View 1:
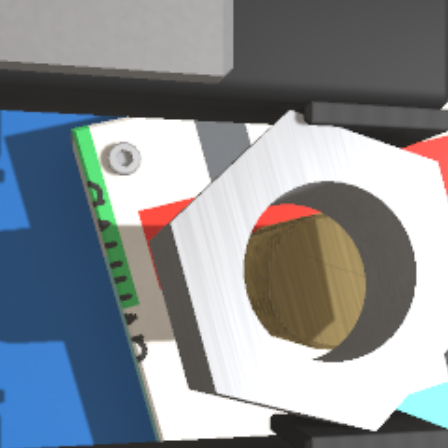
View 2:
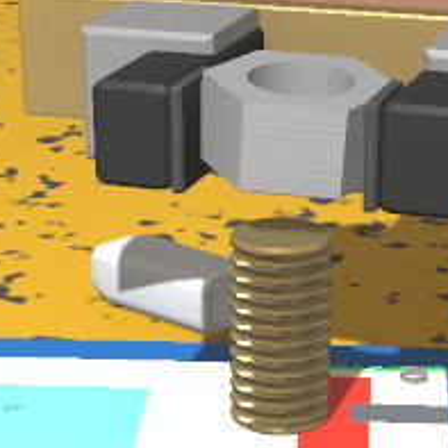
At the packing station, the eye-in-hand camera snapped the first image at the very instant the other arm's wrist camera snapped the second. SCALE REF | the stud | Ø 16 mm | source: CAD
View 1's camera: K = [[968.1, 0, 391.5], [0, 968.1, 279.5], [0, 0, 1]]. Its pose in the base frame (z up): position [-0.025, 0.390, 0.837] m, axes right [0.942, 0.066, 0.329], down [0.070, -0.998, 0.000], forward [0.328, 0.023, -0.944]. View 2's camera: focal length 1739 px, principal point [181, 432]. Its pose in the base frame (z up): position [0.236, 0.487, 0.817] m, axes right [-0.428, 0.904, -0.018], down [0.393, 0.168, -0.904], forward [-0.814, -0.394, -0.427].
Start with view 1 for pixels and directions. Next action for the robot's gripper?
Tilt the held hex nut's tail end 3 degrees left and 5 degrees down in the image, pivoting on its leading end. Move the held hex nut 7 mm right. Then slide it straight on.
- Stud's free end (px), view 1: [336, 280]
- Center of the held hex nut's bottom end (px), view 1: [291, 283]
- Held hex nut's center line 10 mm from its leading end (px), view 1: [320, 274]
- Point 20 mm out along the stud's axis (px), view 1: [395, 280]
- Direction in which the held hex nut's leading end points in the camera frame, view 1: [-0.37, 0.08, 0.93]
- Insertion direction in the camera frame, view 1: [-0.33, 0.00, 0.94]
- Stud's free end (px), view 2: [280, 232]
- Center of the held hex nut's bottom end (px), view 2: [294, 165]
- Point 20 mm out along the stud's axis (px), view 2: [281, 101]
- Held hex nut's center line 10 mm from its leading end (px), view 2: [299, 102]
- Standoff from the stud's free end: 8 mm
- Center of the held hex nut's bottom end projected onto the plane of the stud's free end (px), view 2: [294, 218]
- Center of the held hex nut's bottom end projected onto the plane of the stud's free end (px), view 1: [273, 282]

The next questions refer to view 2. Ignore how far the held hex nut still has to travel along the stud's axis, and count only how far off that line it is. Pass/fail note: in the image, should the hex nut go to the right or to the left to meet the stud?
To the left

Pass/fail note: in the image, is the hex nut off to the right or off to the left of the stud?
Off to the right
